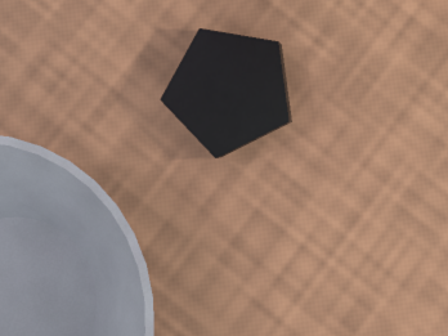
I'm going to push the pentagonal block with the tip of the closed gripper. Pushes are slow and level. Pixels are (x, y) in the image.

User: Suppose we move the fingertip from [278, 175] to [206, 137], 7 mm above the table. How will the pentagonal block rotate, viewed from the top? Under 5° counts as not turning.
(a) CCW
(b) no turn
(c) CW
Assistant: c
